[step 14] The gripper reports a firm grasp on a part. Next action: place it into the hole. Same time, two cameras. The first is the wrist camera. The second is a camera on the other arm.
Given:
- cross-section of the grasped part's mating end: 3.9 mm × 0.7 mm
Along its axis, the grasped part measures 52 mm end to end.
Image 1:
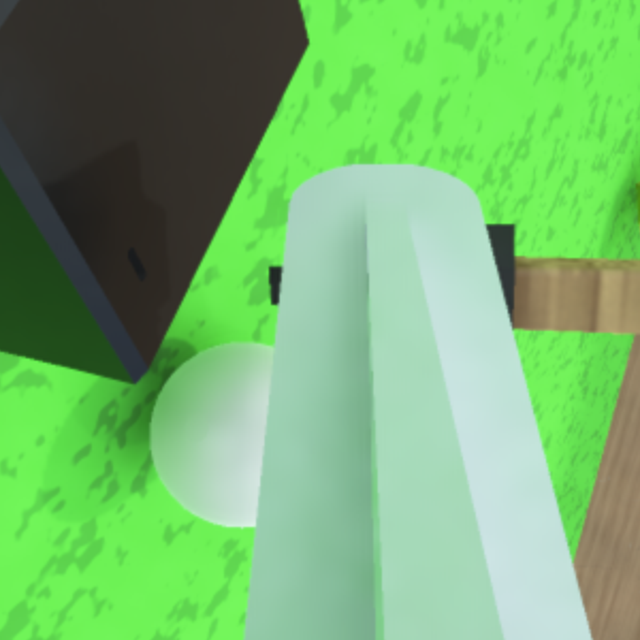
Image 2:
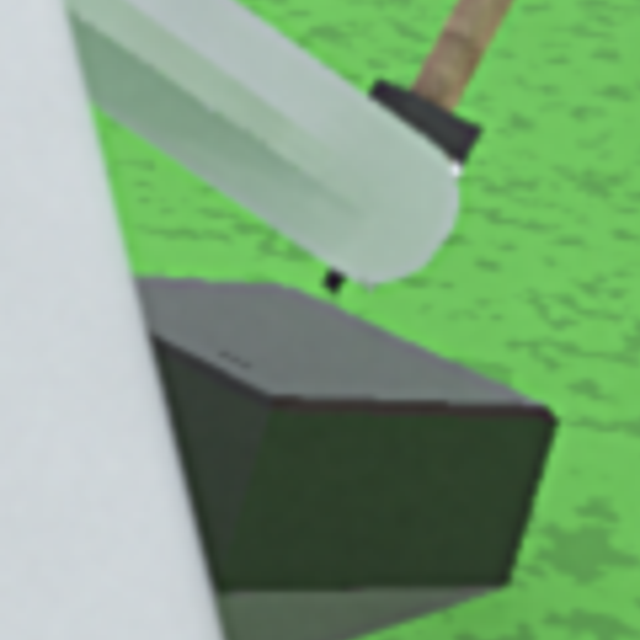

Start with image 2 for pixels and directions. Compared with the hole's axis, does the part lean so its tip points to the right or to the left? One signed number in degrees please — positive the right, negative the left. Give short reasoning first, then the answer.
Tip at [328, 290]
30 mm back along its center line: [473, 23]
If it were straight, that would be at [412, 1]
The difference has a component of 65.2 px to the right
At about 10.58 px/mm, that's 65.2 / 10.58 = 6.2 mm
Its back end leans asin(6.2 / 30) = 12° that way, so its tip points to the left
Final answer: -12
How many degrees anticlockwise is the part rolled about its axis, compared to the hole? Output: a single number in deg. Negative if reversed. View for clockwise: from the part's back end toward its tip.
-28
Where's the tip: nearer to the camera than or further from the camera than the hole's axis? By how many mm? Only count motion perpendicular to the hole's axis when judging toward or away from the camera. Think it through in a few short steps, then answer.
Image 2: tip at [328, 290], hole at [233, 359]
Image 1: tip at [270, 285], hole at [137, 264]
Let g be the gap along the axis, d the offset away from image 2's camera, and s the offset to the right in image 2
s ≈ 6.9 mm
In image 2 it looks 9.3 mm out along the axis: 0.98 g + 0.22 d = 9.3
In image 1 it looks -0.6 mm across the axis (down is positive): -0.99 d - 0.16 s = -0.6
Solving: g = 9.6 mm, d = -0.5 mm
Final answer: 0.5 mm nearer
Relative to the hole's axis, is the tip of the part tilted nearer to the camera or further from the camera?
Nearer
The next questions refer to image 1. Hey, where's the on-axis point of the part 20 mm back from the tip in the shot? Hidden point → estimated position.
[498, 292]
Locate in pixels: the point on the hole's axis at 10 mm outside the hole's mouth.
[242, 286]
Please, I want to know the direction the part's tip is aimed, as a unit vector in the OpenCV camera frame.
[-0.99, -0.03, 0.15]
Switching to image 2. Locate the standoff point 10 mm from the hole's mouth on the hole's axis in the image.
[260, 266]
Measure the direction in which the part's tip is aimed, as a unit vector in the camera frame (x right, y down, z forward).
[-0.45, 0.89, 0.09]
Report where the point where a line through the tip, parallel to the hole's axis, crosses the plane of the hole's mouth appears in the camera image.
[301, 381]
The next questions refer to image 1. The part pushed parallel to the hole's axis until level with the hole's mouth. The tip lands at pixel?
[174, 266]
